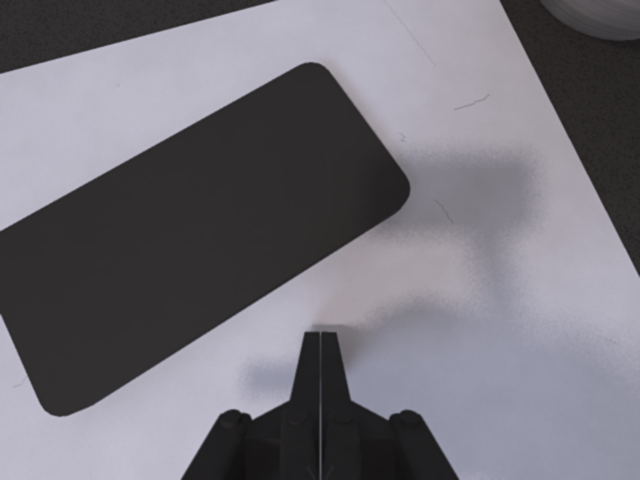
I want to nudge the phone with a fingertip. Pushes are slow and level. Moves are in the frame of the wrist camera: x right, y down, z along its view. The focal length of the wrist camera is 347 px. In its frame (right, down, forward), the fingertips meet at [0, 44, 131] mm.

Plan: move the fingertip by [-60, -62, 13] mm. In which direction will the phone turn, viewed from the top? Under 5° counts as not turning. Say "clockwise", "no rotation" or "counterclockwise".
no rotation

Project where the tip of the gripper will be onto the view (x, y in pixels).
[176, 197]
